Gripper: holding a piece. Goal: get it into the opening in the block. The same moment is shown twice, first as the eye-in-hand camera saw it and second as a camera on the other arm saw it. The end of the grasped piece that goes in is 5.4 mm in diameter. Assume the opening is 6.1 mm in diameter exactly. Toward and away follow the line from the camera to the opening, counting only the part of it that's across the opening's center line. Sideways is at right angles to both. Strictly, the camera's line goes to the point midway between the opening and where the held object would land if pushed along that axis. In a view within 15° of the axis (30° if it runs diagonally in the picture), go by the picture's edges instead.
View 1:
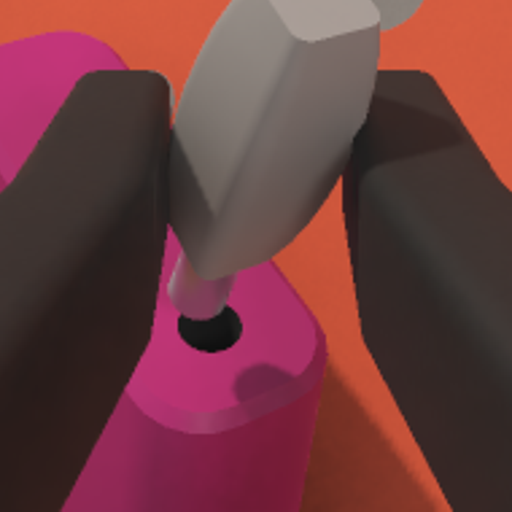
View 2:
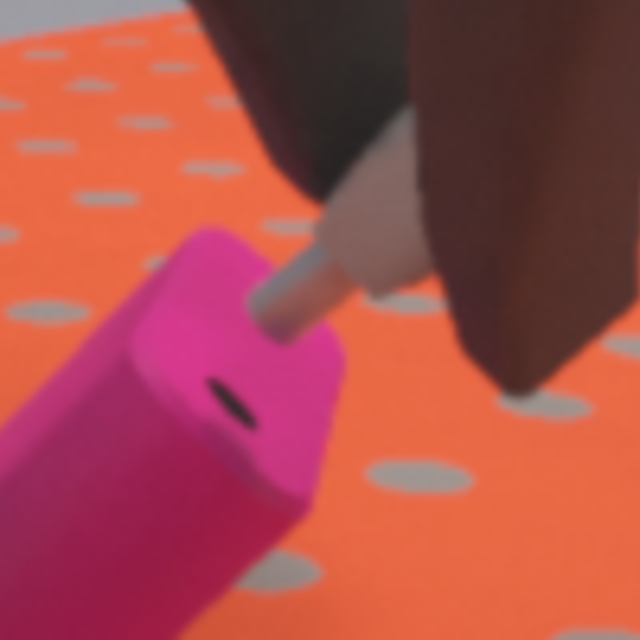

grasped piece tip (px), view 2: (269, 320)
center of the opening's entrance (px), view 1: (209, 325)
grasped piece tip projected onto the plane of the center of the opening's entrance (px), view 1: (190, 351)
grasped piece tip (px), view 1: (197, 293)
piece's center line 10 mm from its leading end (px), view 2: (360, 245)
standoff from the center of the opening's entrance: 7.5 mm
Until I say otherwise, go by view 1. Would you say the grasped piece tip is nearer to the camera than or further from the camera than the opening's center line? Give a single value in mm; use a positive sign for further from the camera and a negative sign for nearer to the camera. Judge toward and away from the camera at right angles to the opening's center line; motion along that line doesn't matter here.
-3.2
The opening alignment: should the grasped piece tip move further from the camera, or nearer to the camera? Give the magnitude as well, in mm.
further, 3.2 mm
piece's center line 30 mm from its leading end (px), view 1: (285, 76)
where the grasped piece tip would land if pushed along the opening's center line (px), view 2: (203, 384)
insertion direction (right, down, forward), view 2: [-0.69, 0.61, 0.40]
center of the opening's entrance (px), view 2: (232, 404)
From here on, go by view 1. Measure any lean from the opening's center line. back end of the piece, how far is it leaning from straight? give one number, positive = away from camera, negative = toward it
-9°
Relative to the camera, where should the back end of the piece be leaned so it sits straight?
Away from the camera
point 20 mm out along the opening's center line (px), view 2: (410, 234)
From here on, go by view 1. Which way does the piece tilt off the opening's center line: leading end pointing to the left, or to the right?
left
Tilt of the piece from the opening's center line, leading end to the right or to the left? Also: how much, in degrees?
left, 9°
